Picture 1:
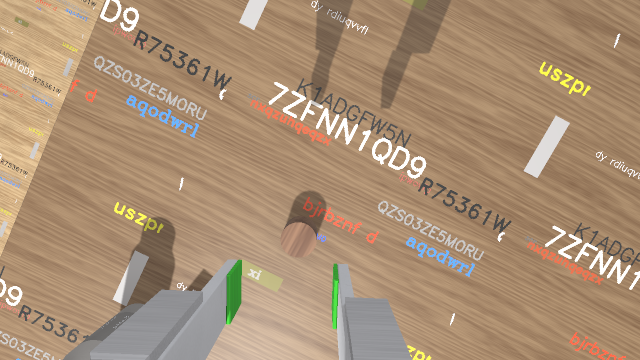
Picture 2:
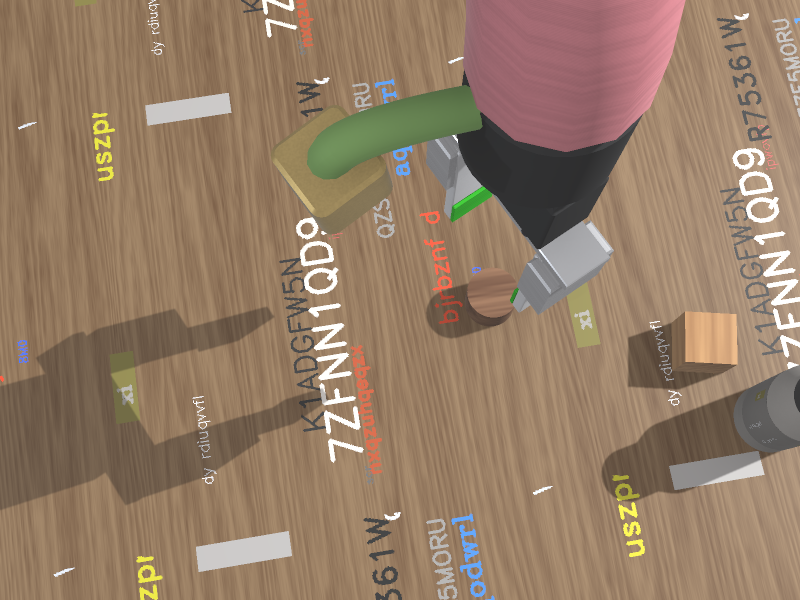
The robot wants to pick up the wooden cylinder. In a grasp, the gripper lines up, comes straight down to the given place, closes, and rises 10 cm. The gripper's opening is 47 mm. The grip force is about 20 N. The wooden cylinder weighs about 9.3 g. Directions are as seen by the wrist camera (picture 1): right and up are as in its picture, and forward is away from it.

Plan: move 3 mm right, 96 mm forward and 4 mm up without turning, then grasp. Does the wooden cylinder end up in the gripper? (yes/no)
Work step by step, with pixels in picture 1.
Open fingertips: (274, 238) and (331, 240)
Their height above the table: 17 mm
Way in: clear.
The fingers overlap it by 7 mm from their tips.
Width at the pads: 28 mm
Once gripped, the pads press on it head-on.
Weight: about 9.3 g
Center of mass: (299, 236), 2 mm horizontally from the middle of where it's gripped
The pads can hold that.
Answer: yes
